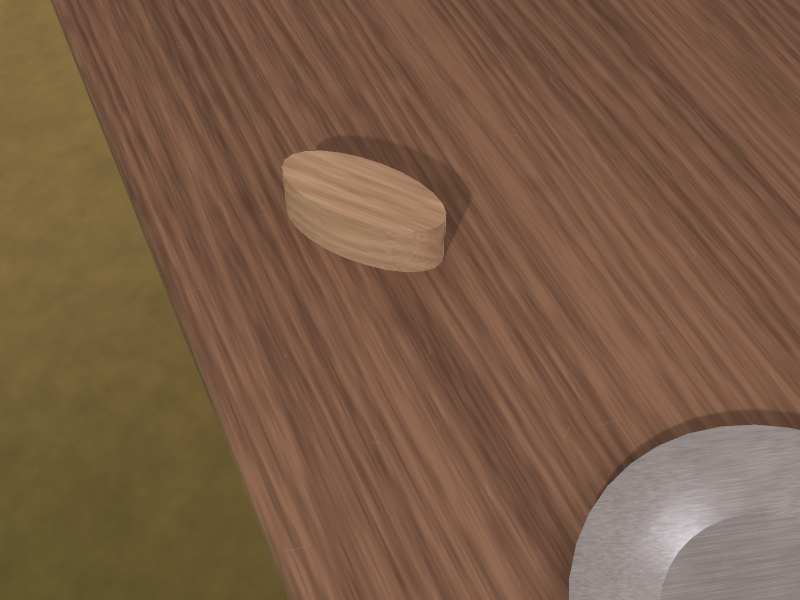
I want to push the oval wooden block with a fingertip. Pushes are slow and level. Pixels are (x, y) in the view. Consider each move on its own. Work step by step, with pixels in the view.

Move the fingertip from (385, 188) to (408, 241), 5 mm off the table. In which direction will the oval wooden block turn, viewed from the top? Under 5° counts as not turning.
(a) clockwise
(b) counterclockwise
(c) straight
Center of mass: (363, 210)
Looking along the push, its line passes 27 mm left of the center of mass.
Pushing on the left turns it clockwise.
Answer: a

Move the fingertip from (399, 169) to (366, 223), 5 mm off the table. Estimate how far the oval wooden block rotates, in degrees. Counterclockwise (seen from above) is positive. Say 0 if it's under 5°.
Center of mass: (363, 210)
The line of the push goes through the center of mass.
That leaves almost no lever to turn it.
Answer: 0

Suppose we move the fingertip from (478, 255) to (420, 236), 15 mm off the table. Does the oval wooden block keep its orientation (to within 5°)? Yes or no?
Center of mass: (363, 210)
Looking along the push, its line passes 1 mm left of the center of mass.
That leaves almost no lever to turn it.
Answer: Yes

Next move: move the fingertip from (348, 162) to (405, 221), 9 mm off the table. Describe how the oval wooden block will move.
Center of mass: (363, 210)
Looking along the push, its line passes 26 mm left of the center of mass.
Pushing on the left turns it clockwise.
Answer: It slides, and turns clockwise by about 15° (seen from above).

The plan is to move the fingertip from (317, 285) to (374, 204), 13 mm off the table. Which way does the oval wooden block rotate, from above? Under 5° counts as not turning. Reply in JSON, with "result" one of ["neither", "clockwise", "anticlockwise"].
Center of mass: (363, 210)
The line of the push goes through the center of mass.
That leaves almost no lever to turn it.
Answer: {"result": "neither"}
